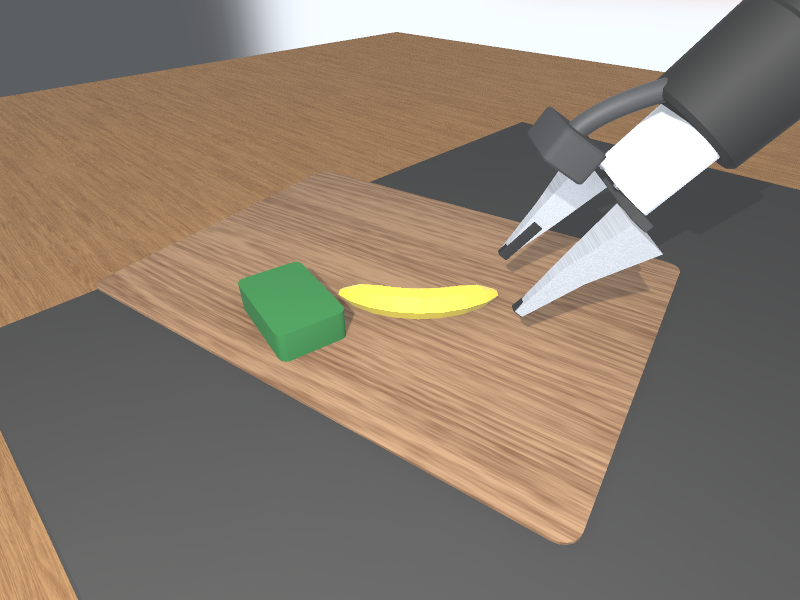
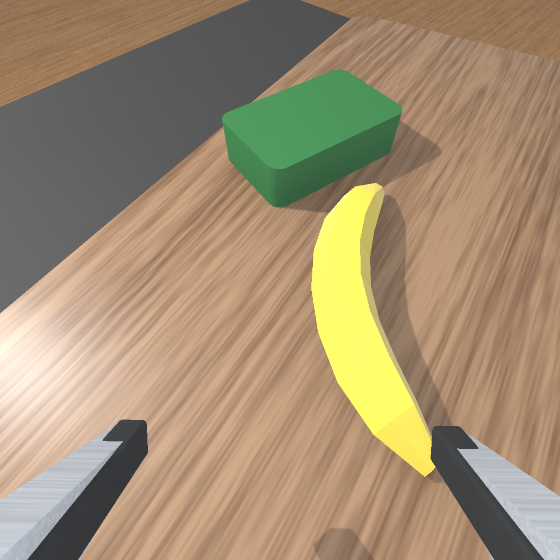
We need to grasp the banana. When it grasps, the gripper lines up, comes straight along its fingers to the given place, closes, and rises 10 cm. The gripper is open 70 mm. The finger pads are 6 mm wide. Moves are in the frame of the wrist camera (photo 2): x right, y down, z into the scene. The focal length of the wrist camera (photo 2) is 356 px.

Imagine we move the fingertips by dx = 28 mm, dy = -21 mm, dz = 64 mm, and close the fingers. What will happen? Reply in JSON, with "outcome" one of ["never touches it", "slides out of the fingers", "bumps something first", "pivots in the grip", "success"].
{"outcome": "success"}
